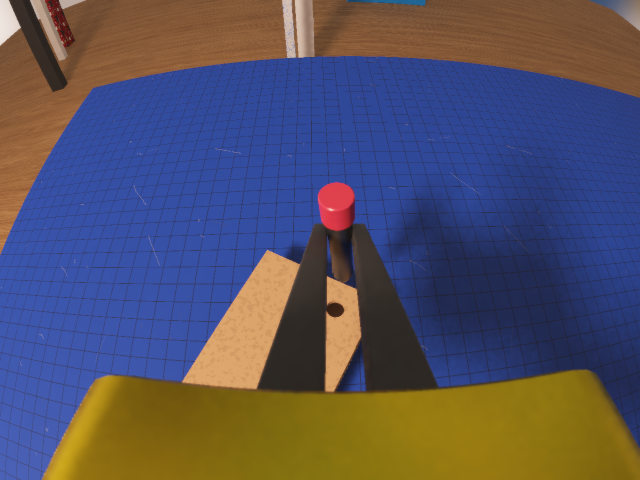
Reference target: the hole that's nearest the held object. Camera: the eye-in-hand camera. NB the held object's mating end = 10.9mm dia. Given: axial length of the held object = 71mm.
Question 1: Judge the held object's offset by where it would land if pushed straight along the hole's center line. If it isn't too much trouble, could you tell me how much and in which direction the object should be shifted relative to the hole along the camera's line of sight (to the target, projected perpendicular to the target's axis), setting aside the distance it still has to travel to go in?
8 mm toward the camera
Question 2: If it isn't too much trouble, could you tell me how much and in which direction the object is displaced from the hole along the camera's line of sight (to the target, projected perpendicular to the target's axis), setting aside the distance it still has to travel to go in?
8 mm away from the camera
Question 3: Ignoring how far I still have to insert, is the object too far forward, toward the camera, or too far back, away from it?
It's too far back.
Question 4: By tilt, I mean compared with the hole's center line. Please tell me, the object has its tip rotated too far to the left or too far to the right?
Too far to the right.
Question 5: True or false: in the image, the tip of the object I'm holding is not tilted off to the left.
True
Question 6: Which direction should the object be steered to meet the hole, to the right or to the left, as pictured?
It should be steered to the left.
